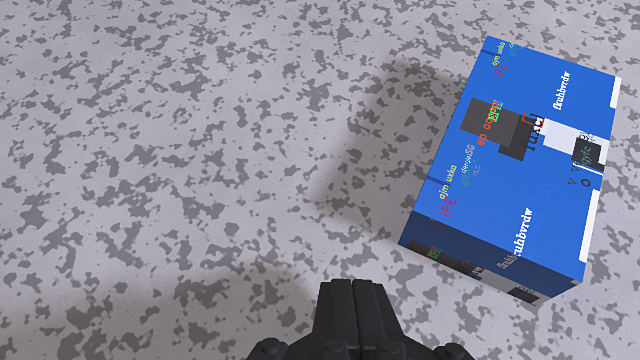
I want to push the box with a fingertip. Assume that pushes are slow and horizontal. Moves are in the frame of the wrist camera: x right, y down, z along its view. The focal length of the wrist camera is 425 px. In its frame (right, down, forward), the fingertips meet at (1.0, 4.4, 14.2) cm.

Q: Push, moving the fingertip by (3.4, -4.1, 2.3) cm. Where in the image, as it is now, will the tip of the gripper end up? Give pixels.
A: (434, 189)

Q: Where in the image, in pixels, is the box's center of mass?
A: (509, 160)

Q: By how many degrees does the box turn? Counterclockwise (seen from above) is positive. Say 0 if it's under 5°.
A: -10
